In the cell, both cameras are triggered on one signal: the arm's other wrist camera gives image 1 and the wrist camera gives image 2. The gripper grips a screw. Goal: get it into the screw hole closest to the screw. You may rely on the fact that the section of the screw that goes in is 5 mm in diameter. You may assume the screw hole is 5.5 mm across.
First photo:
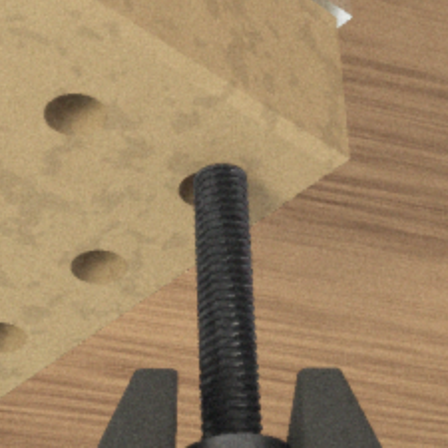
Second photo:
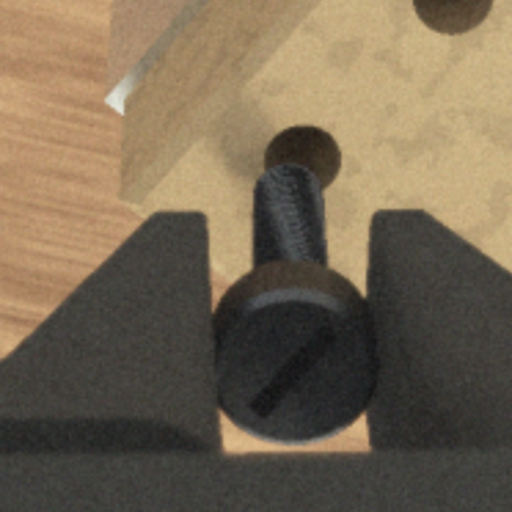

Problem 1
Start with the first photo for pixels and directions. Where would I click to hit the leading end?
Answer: (220, 176)
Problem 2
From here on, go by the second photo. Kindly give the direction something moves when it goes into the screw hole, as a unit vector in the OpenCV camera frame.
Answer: [-0.03, -0.49, 0.87]
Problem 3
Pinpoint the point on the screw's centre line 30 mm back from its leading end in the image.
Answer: (293, 367)
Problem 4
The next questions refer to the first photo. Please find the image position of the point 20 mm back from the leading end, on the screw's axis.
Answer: (229, 388)
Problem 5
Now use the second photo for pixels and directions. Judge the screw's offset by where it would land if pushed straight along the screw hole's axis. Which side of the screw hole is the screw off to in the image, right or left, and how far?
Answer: Left, 1 mm
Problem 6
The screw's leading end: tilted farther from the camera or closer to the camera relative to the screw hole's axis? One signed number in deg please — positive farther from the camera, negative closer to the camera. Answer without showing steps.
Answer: 7.1
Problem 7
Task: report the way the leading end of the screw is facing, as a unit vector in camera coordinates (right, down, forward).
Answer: [0.01, -0.38, 0.92]
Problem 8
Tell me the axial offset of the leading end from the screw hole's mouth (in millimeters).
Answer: 0 mm
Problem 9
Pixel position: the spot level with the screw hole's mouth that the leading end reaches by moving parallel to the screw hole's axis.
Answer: (288, 192)
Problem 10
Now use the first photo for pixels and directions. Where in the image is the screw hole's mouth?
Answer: (208, 190)
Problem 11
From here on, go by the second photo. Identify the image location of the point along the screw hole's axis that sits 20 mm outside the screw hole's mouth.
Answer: (323, 297)
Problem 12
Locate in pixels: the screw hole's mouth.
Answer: (302, 160)
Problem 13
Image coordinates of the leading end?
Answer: (288, 195)
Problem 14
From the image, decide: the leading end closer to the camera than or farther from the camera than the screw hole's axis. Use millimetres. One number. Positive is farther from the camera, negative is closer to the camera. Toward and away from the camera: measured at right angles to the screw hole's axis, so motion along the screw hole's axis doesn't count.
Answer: 2
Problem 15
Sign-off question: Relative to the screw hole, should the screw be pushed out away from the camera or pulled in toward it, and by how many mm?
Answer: In toward the camera, 2 mm
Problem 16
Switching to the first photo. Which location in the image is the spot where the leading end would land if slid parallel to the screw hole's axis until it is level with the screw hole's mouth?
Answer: (220, 173)
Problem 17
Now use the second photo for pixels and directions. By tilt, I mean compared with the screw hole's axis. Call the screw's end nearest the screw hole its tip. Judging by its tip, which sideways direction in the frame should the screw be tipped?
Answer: Left
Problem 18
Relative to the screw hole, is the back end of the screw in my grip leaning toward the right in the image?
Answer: No
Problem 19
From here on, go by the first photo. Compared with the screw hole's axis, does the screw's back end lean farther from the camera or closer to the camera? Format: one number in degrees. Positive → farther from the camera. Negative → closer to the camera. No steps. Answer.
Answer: 6.9
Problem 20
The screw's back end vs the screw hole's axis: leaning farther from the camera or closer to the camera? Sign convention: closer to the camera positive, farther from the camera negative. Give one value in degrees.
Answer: -6.9
